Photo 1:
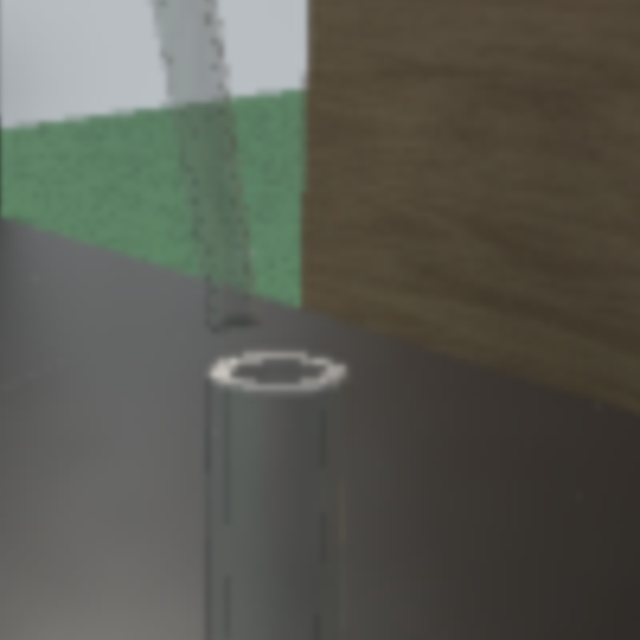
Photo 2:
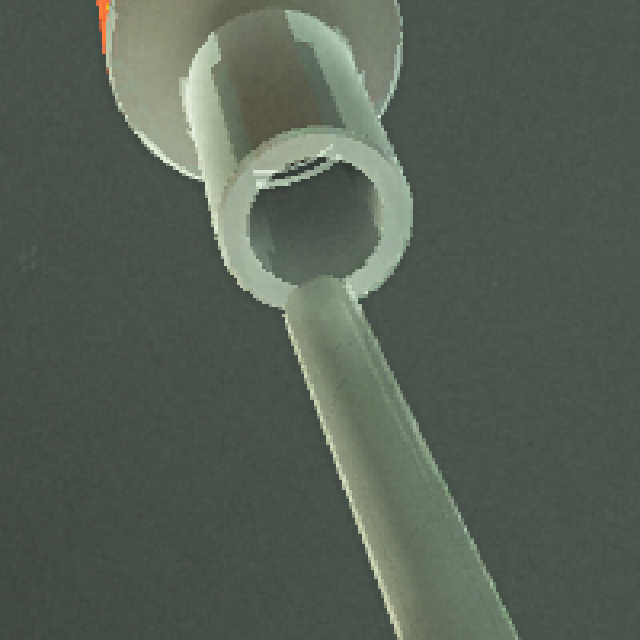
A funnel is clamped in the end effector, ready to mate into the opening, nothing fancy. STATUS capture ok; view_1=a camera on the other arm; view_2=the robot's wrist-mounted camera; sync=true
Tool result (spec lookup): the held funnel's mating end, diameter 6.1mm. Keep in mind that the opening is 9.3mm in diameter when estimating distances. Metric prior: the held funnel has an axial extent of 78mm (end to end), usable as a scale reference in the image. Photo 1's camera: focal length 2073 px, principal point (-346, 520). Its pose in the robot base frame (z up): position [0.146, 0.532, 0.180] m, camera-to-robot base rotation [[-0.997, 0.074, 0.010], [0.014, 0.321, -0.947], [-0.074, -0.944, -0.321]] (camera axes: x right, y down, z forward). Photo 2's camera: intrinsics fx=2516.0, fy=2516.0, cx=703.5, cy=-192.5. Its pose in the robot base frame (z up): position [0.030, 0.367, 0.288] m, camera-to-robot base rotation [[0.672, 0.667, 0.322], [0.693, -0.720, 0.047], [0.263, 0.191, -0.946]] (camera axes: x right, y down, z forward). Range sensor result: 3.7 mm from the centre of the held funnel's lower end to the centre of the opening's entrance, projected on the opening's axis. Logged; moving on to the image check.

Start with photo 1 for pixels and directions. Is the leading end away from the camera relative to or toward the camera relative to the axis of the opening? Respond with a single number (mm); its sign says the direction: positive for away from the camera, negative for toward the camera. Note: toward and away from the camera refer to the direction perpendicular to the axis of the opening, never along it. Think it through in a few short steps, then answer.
Photo 1: leading end at (235, 328), opening at (277, 371)
Photo 2: leading end at (320, 309), opening at (316, 222)
Let g be the gap along the axis, d the offset away from photo 1's camera, and s the offset to the right in photo 1
s ≈ -4.1 mm
In photo 1 it looks 4.2 mm out along the axis: 0.96 g + 0.26 d = 4.2
In photo 2 it looks -1.6 mm across the axis (right is positive): -0.98 d - 0.21 s = -1.6
Solving: g = 3.7 mm, d = 2.5 mm
Final answer: 2.5
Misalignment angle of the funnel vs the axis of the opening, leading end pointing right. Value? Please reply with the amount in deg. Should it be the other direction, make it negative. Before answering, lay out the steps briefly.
Leading end at (235, 328)
20 mm back along its center line: (204, 128)
If it were straight, that would be at (239, 124)
The difference has a component of 34.9 px left
At about 10.82 px/mm, that's 34.9 / 10.82 = 3.2 mm
Its rear end leans asin(3.2 / 20) = 9° that way, so its leading end points right
Final answer: 9
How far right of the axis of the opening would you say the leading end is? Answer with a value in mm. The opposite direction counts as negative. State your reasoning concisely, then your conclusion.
Leading end at (235, 328), opening at (277, 371)
Gap along the axis ≈ 3.7 mm
Pushed straight in, it lands at (235, 364)
Its miss has a component of 42.9 px left
Scale that way ≈ 10.57 px/mm
Offset = 42.9 / 10.57 = 4.1 mm
Final answer: -4.1
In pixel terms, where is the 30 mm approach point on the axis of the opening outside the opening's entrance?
(285, 59)
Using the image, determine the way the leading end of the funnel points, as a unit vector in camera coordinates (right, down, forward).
[0.23, 0.93, 0.28]
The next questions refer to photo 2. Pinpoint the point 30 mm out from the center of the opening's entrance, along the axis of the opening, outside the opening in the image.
(378, 406)
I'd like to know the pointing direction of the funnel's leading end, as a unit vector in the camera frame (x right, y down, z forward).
[-0.34, -0.32, 0.88]
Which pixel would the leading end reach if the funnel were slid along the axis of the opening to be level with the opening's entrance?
(313, 288)
